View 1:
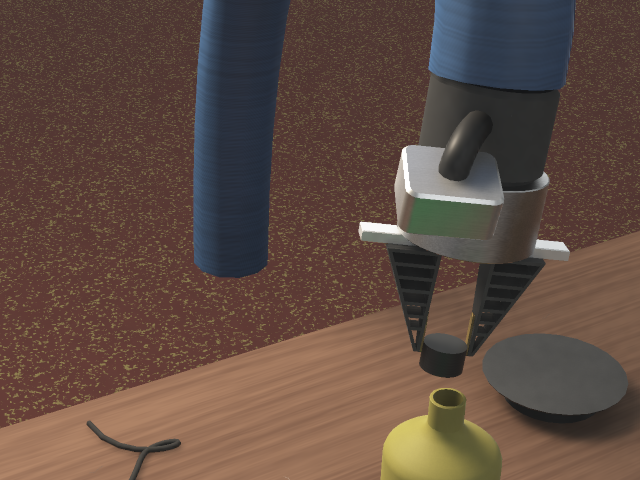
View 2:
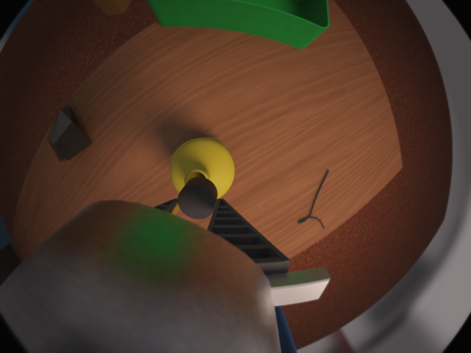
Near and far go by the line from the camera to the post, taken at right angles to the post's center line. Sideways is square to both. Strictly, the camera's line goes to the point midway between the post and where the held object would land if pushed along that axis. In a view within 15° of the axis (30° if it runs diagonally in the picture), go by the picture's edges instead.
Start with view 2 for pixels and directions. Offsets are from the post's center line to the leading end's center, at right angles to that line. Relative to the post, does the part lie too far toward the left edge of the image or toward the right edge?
It lies too far toward the right edge.

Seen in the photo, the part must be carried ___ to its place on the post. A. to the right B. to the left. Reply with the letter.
B

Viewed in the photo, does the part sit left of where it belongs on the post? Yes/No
No

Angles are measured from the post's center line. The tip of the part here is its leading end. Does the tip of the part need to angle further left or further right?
Further left

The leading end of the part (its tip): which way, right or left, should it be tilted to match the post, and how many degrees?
Left, 3°

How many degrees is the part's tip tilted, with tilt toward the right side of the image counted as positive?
3°

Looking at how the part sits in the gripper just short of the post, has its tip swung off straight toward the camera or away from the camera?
Its tip has swung 8° toward the camera.

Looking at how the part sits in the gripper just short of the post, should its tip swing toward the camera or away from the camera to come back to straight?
Its tip should swing 8° away from the camera.
